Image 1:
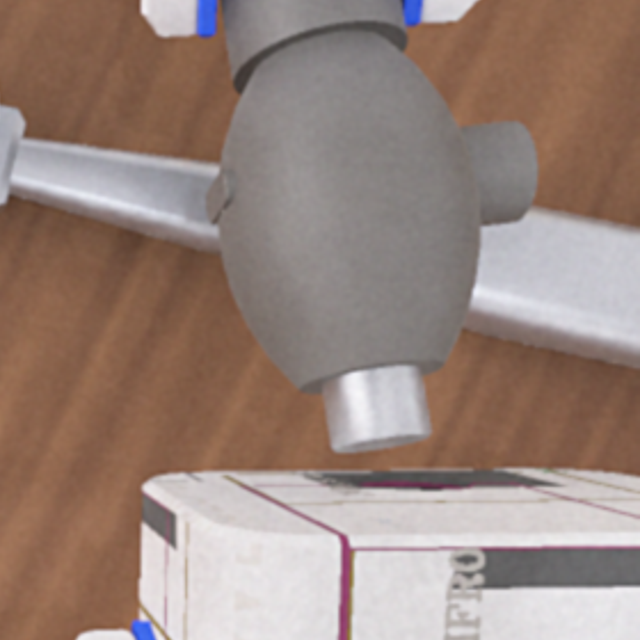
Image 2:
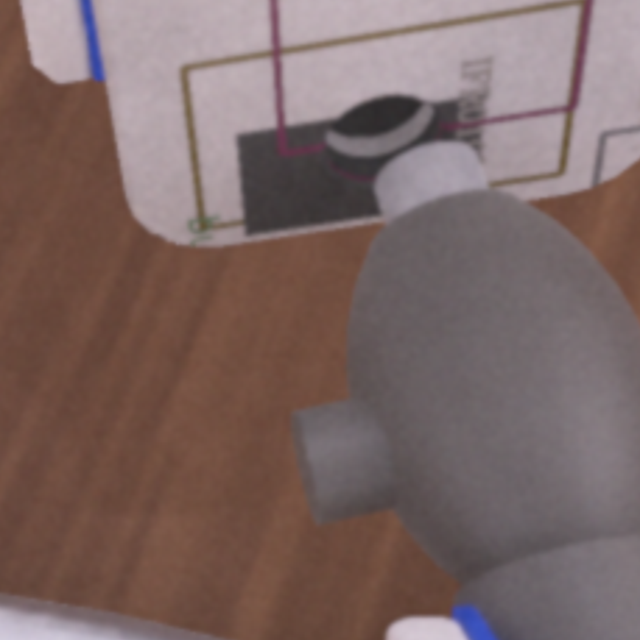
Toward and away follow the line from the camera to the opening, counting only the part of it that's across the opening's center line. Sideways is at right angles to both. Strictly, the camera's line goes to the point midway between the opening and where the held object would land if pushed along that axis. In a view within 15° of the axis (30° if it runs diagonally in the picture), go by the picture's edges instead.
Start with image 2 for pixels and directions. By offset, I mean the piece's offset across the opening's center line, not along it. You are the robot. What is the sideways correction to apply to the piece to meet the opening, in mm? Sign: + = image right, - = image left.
-2 mm
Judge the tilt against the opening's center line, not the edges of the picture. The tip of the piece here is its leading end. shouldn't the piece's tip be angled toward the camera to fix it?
no
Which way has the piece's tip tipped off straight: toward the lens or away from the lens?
Toward the lens, by 16°.
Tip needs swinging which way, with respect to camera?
Away from the camera.
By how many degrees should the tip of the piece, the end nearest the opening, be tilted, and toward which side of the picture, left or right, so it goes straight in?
3° to the right
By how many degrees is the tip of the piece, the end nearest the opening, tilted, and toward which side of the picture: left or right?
3° to the left
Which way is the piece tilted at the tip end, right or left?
Left
